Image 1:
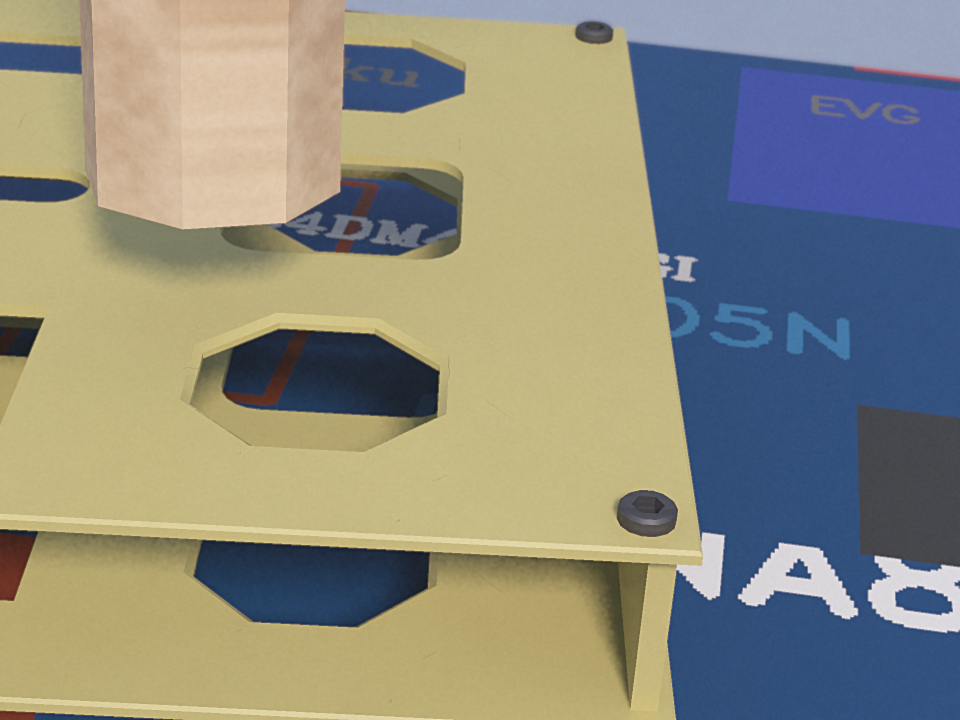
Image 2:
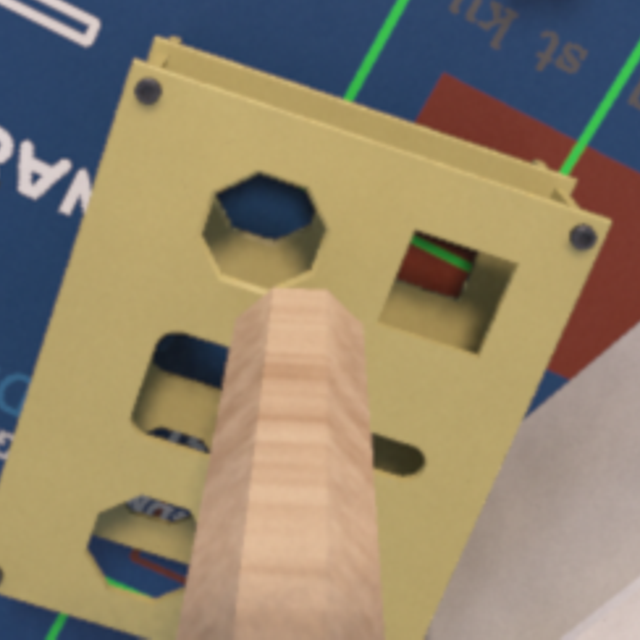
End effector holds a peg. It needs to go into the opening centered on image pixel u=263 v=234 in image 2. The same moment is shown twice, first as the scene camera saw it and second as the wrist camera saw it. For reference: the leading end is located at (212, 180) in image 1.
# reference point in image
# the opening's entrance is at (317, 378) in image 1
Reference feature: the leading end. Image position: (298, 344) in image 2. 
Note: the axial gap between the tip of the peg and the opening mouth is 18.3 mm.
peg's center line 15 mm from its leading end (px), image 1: (211, 55)
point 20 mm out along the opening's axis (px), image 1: (320, 222)
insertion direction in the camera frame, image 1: [-0.06, 0.86, 0.50]
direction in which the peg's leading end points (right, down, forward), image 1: [-0.06, 0.90, 0.44]
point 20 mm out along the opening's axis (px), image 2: (257, 279)
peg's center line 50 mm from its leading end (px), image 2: (285, 567)
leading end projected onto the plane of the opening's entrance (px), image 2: (299, 297)
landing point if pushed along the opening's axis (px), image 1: (213, 318)
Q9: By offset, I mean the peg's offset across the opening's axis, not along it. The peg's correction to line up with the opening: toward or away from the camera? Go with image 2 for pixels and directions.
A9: Toward
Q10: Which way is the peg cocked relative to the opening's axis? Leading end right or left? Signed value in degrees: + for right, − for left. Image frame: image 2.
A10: 1
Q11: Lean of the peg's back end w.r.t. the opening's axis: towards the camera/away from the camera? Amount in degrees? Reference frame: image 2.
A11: away, 4°
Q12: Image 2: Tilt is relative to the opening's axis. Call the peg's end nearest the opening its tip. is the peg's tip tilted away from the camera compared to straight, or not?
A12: no
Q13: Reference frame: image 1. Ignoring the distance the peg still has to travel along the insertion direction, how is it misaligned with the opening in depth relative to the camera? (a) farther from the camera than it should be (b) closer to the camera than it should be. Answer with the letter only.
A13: a
